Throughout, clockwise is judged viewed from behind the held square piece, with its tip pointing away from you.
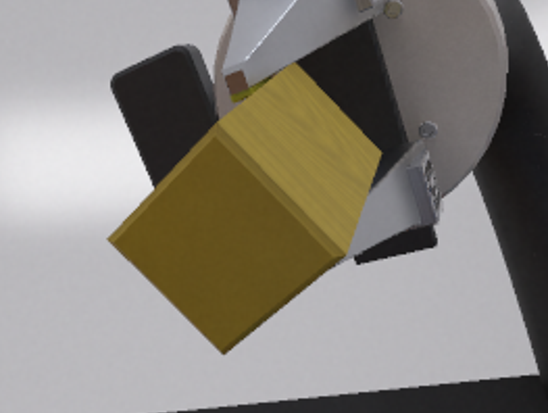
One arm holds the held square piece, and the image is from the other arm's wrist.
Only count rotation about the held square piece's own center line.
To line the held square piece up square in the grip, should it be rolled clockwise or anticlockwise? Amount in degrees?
25.3 degrees anticlockwise
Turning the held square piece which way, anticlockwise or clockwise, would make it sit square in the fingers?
Anticlockwise
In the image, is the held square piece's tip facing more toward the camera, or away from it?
Toward
